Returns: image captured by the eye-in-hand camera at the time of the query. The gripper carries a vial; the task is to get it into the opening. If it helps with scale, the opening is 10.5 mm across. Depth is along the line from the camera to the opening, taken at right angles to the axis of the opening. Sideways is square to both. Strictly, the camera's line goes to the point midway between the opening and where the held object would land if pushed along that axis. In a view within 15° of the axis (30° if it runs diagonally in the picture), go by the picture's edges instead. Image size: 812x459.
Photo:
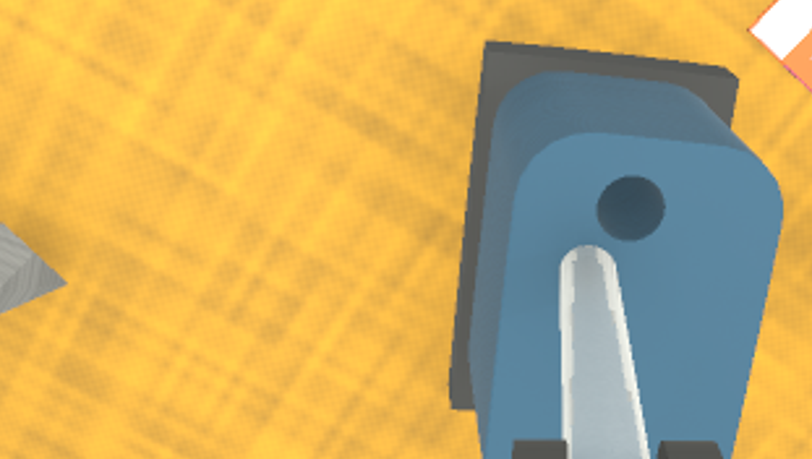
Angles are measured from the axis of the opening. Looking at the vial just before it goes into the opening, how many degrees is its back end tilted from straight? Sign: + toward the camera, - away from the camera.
+7°
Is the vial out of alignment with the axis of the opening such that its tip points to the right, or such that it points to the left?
Right
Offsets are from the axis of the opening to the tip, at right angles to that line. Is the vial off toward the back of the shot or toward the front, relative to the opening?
Toward the back
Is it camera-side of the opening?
No.
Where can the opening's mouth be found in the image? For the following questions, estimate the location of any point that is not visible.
(631, 208)
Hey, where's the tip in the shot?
(587, 271)
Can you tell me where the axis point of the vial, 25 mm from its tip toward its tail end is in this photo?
(593, 324)
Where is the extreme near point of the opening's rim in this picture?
(617, 179)
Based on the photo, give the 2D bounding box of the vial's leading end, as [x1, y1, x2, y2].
[562, 246, 613, 295]
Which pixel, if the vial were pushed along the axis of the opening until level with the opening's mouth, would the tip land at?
(587, 269)
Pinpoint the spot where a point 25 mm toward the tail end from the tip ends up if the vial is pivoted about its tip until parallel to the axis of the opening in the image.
(614, 339)
